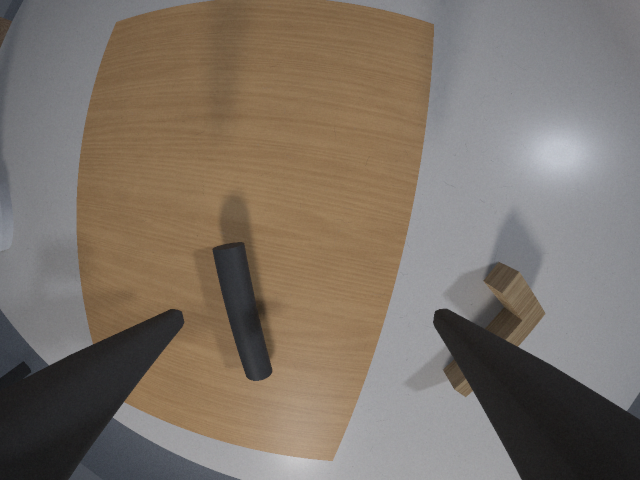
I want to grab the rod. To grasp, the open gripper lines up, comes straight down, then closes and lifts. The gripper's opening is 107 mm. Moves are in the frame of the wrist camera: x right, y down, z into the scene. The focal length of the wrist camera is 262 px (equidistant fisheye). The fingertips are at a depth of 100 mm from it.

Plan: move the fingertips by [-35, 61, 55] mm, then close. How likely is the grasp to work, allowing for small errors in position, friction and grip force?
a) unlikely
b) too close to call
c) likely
a

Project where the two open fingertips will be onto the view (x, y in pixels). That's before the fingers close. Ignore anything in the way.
[187, 371] and [337, 382]

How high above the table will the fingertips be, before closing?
14 mm

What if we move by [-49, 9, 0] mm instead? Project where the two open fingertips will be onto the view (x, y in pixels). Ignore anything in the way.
[110, 322] and [315, 343]

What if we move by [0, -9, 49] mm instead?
[221, 280] and [400, 278]

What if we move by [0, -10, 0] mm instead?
[181, 294] and [435, 293]

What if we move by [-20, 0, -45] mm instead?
[78, 341] and [430, 373]
